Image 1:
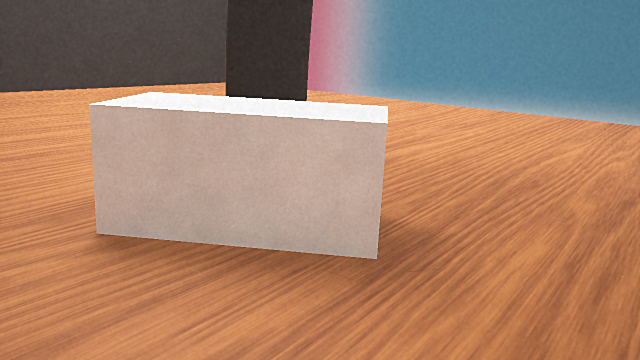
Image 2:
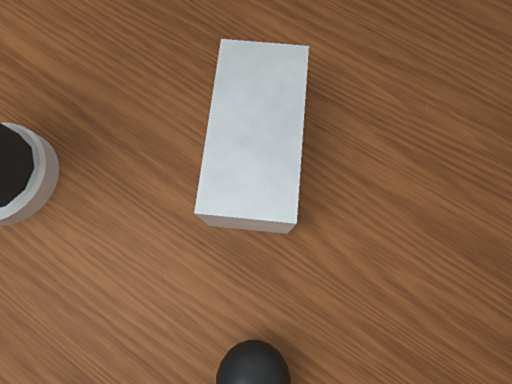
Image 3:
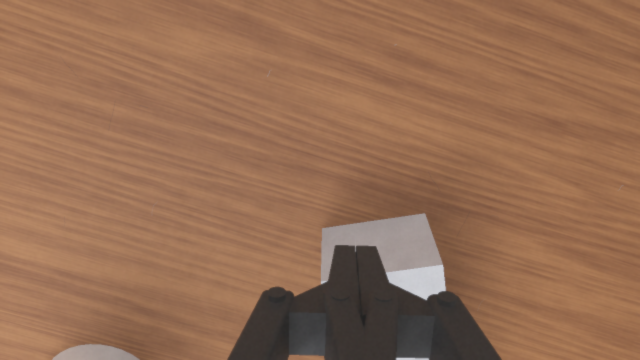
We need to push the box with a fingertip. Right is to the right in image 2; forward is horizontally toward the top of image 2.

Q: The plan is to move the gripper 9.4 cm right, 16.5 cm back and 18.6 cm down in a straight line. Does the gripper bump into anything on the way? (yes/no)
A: no
